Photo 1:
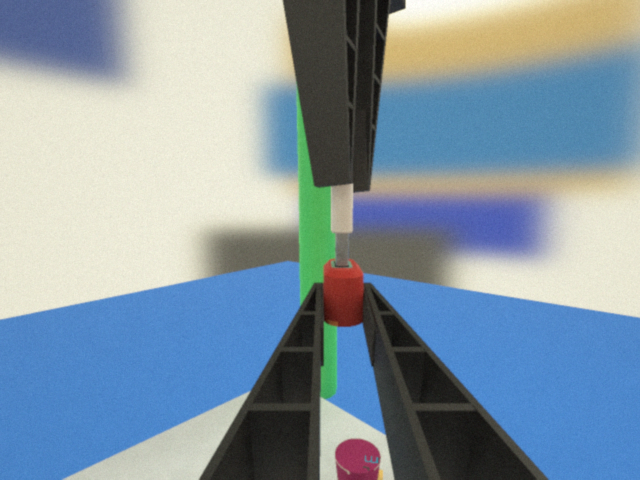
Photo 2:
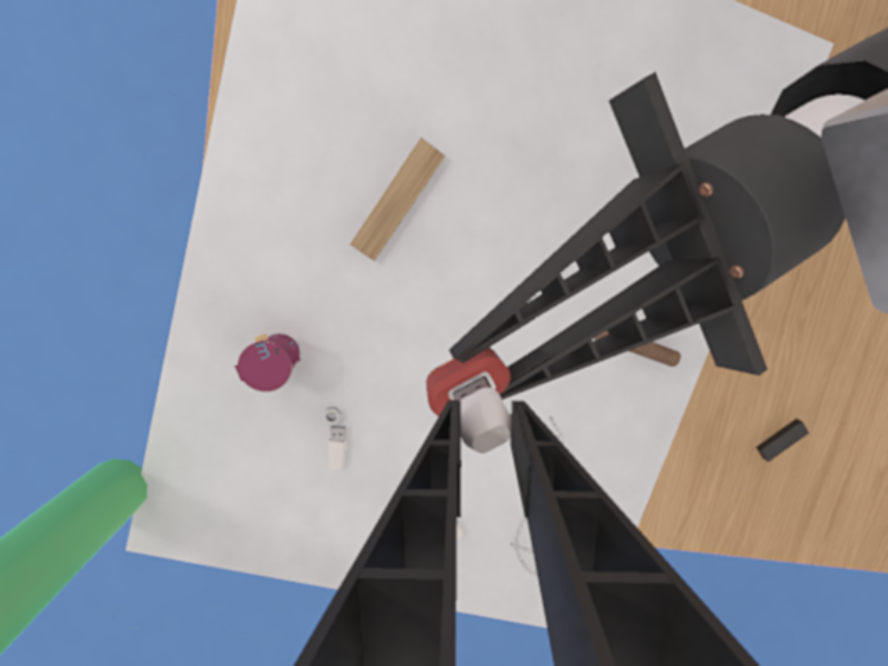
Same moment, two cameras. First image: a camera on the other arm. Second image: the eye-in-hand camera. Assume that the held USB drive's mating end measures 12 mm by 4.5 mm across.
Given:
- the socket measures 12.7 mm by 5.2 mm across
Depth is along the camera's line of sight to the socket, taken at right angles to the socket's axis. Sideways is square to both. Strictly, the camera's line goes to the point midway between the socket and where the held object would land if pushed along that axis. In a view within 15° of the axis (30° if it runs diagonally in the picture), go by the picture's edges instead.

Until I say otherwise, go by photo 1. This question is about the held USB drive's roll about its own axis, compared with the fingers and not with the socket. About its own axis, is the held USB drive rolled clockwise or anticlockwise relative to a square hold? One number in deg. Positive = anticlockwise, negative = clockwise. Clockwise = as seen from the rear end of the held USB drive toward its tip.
28

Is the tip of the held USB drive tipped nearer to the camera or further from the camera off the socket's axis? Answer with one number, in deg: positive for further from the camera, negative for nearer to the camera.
0

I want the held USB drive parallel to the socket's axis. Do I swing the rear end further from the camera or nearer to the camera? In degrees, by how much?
0°
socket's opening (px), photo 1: [341, 264]
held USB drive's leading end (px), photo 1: [341, 263]
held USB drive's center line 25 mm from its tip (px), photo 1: [341, 196]
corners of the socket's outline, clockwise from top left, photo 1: [333, 261], [347, 261], [349, 267], [334, 267]
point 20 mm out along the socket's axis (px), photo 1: [341, 210]
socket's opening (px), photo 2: [472, 390]
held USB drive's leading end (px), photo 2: [471, 391]
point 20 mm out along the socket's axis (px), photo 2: [481, 413]
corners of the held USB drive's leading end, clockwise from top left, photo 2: [452, 394], [484, 377], [490, 388], [458, 405]
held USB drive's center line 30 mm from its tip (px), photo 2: [486, 427]
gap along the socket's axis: 0.2 mm
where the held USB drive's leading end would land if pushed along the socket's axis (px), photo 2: [471, 391]
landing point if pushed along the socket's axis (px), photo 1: [341, 263]
